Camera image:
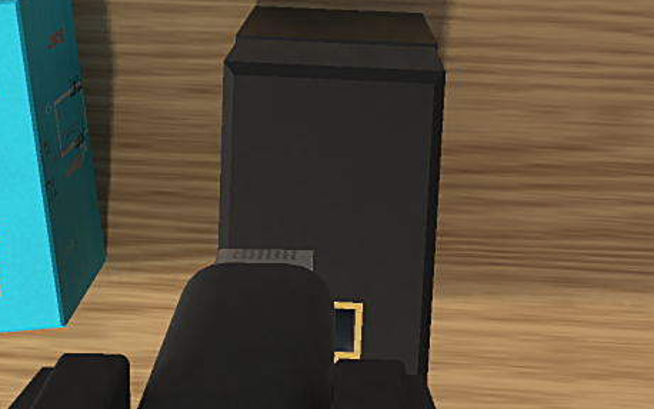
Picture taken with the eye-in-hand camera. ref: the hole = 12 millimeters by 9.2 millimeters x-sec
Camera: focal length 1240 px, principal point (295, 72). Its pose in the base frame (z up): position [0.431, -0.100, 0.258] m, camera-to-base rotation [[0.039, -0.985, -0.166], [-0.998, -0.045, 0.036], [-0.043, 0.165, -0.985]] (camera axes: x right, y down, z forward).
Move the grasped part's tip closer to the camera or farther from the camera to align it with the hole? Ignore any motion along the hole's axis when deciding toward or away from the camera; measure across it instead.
Farther
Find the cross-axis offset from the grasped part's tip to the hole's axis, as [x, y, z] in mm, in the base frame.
[-20.3, -6.1, 0.0]
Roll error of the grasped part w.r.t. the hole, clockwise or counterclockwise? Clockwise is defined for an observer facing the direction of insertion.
Counterclockwise
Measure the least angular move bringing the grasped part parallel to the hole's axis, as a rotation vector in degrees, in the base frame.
[0, 0, 0]
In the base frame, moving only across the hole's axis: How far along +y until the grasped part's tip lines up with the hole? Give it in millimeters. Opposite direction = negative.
-6.1
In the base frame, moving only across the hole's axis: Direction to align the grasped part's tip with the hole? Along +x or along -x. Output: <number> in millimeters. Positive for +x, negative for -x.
-20.3
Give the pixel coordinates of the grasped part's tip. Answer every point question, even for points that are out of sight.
(266, 274)
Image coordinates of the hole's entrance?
(315, 328)
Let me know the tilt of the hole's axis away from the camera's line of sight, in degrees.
21°
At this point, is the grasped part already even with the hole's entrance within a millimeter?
No
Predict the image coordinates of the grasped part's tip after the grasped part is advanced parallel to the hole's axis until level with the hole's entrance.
(281, 199)
